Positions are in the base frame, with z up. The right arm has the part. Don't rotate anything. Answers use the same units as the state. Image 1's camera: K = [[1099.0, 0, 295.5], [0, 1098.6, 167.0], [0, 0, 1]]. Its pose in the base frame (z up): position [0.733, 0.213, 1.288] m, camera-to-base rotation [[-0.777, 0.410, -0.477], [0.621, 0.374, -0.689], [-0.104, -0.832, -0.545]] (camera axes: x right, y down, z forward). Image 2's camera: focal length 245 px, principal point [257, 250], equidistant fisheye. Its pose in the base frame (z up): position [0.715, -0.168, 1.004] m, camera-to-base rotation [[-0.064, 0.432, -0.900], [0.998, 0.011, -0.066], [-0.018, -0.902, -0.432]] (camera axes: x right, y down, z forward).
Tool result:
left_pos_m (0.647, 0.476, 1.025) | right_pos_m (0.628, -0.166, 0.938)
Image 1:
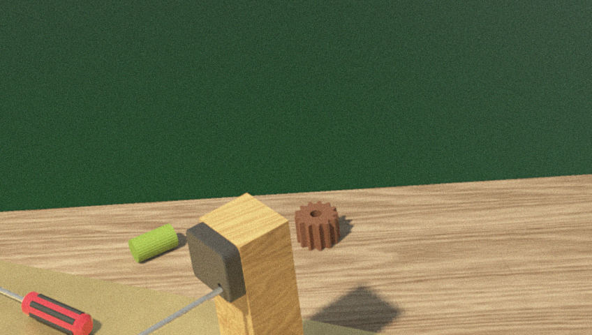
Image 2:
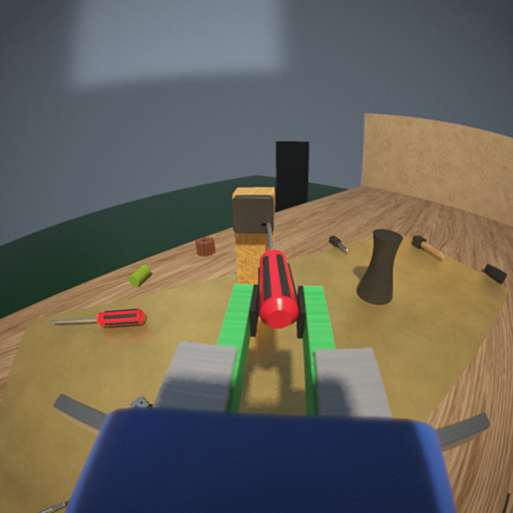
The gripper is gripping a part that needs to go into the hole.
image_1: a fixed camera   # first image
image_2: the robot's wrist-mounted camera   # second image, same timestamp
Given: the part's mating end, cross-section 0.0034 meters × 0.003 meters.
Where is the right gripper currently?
(0.628, -0.166, 0.938)
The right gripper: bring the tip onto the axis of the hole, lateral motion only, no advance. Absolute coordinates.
(0.628, -0.170, 0.937)
